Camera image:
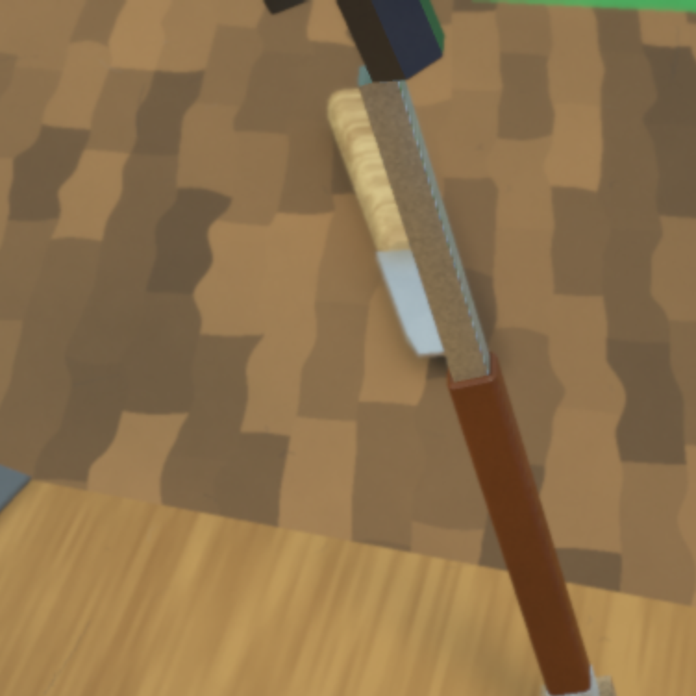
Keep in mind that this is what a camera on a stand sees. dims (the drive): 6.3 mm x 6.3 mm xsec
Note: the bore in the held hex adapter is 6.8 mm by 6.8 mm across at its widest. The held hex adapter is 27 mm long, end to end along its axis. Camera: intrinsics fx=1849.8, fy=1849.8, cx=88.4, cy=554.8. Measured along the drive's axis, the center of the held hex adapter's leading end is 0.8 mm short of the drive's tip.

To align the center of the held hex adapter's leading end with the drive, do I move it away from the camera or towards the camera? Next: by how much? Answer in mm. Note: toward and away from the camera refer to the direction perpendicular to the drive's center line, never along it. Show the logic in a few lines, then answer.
Leading end at (409, 60), drive at (378, 71)
Gap along the axis ≈ 0.8 mm
Pushed straight on, it lands at (410, 64)
Its miss has a component of 4.6 px towards the camera
Scale that way ≈ 2.91 px/mm
Offset = 4.6 / 2.91 = 1.6 mm
=> 1.6 mm away
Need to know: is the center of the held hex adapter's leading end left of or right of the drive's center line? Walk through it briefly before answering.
Leading end at (409, 60), drive at (378, 71)
Gap along the axis ≈ 0.8 mm
Pushed straight on, it lands at (410, 64)
Its miss has a component of 33.1 px right
Scale that way ≈ 6.6 px/mm
Offset = 33.1 / 6.6 = 5.0 mm
=> Right
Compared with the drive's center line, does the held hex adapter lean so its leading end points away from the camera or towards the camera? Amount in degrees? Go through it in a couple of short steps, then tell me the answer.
Leading end at (409, 60)
10 mm back along its center line: (385, 4)
If it were straight, that would be at (392, 2)
The difference has a component of 0.6 px away from the camera
At about 2.81 px/mm, that's 0.6 / 2.81 = 0.2 mm
Its rear end leans asin(0.2 / 10) = 1° that way, so its leading end points towards the camera
=> 1° towards
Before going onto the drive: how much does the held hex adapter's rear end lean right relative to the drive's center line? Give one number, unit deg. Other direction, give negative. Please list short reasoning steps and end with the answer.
Leading end at (409, 60)
10 mm back along its center line: (385, 4)
If it were straight, that would be at (392, 2)
The difference has a component of 7.3 px left
At about 6.78 px/mm, that's 7.3 / 6.78 = 1.1 mm
Its rear end leans asin(1.1 / 10) = 6° that way, so its leading end points right
=> -6
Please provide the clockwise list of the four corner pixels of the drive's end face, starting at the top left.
(359, 66), (398, 56), (397, 75), (357, 86)
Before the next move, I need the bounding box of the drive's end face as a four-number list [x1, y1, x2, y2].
[357, 56, 398, 86]
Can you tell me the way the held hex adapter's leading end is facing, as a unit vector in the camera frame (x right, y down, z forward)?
[0.47, 0.69, 0.55]
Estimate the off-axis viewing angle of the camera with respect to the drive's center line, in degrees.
64
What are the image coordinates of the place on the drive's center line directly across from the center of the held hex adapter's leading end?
(376, 67)
